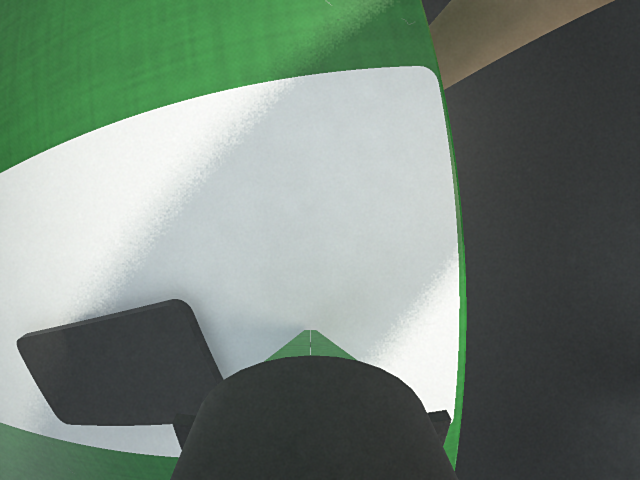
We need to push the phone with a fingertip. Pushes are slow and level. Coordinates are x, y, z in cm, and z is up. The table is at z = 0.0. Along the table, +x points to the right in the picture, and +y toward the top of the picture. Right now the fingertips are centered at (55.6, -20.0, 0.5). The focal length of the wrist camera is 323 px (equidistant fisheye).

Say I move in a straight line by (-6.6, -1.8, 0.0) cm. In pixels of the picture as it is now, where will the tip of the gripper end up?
(185, 367)

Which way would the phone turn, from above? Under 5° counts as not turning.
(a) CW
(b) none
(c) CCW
b
